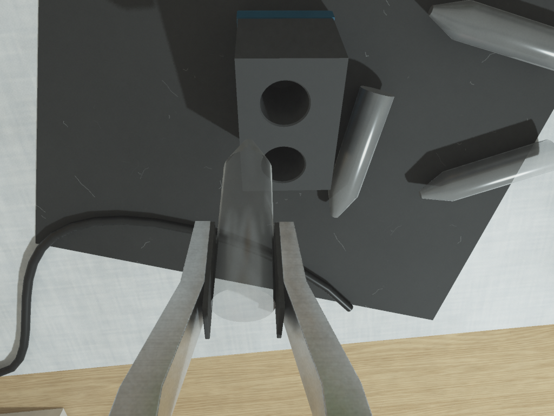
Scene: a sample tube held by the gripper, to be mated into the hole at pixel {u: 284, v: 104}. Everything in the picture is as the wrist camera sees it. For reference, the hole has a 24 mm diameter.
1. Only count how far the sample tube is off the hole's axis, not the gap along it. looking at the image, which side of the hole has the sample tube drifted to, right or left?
left

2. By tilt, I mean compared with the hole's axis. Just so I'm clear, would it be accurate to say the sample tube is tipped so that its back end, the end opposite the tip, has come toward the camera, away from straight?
No

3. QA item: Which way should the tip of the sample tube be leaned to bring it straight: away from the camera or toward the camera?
The tip should be leaned 2° away from the camera.

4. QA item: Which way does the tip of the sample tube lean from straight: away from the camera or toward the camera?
The tip leans 2° toward the camera.

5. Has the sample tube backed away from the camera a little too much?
Yes
